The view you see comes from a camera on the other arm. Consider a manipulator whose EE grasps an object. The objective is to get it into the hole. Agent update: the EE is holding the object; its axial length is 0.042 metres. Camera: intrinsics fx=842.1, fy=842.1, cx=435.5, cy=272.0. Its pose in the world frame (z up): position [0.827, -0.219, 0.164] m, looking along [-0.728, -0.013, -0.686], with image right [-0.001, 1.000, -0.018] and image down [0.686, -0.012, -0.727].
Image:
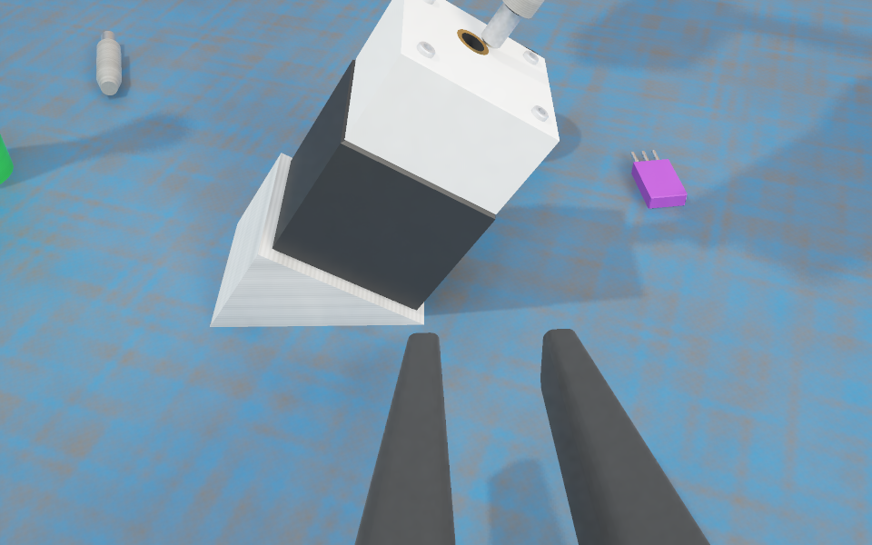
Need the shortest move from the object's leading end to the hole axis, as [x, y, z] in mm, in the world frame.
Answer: [0.1, -2.8, 1.8]
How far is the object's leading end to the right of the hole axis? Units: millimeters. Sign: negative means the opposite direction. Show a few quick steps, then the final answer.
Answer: Leading end at [488, 43], hole at [472, 42]
Gap along the axis ≈ 1.8 mm
Pushed straight in, it lands at [484, 48]
Its miss has a component of 13.5 px to the right
Scale that way ≈ 4.3 px/mm
Offset = 13.5 / 4.3 = 3.1 mm
=> 3.1
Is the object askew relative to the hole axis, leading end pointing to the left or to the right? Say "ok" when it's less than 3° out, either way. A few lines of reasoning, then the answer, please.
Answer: Leading end at [488, 43]
10 mm back along its center line: [513, 8]
If it were straight, that would be at [513, 8]
The difference has a component of 0.0 px to the left
At about 4.44 px/mm, that's 0.0 / 4.44 = 0.0 mm
Its rear end leans asin(0.0 / 10) = 0° that way
=> ok
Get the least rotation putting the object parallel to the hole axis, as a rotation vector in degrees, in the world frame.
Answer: [0, 0, 0]
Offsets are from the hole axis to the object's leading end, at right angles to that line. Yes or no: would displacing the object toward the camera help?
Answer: Yes
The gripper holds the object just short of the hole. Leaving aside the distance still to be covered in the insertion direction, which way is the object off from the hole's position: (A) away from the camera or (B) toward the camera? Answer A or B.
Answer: A
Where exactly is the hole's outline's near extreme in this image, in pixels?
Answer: [469, 46]
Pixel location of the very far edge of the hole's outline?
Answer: [476, 38]
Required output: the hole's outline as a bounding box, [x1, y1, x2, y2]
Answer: [461, 33, 484, 51]
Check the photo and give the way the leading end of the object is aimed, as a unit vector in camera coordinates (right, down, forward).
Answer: [-0.53, 0.62, 0.58]
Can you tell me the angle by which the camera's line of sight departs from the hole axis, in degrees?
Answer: 68
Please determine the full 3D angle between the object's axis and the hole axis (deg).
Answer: 0
